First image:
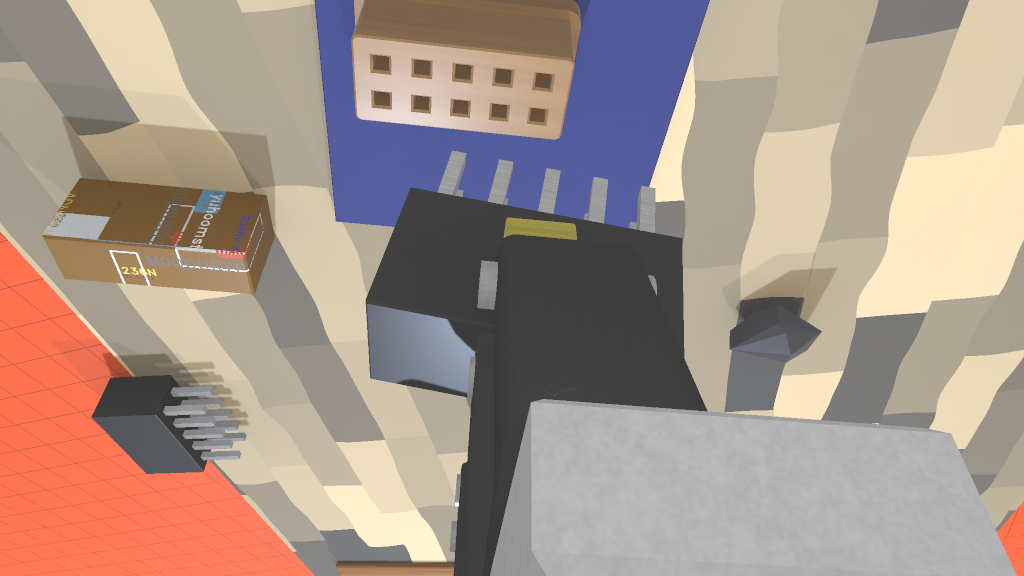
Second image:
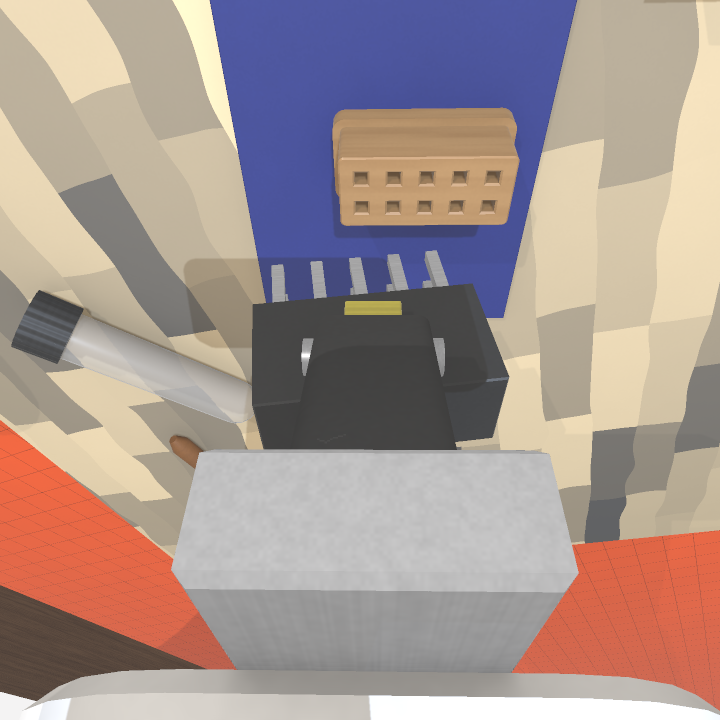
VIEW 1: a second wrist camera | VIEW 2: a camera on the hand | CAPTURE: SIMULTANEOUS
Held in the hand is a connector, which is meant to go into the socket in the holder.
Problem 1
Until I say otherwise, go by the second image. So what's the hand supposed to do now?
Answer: Swing the connector's rear end 8° to the left, pivoting on its leading end. Shift the connector 17.0 mm to the right. Then slide it straight in.
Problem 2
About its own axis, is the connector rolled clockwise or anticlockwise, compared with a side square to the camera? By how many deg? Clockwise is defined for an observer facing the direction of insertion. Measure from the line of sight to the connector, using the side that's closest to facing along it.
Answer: 7° clockwise
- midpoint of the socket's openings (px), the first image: (461, 91)
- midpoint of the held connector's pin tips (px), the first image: (549, 193)
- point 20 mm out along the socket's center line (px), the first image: (454, 151)
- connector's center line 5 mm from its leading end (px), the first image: (545, 212)
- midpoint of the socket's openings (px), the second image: (426, 193)
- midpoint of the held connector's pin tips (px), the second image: (355, 277)
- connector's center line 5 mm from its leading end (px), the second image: (358, 292)
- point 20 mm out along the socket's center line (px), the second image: (431, 242)
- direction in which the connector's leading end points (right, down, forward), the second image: [-0.12, -0.74, 0.67]
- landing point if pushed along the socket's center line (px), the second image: (357, 198)
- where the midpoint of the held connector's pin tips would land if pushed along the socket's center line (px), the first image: (546, 94)
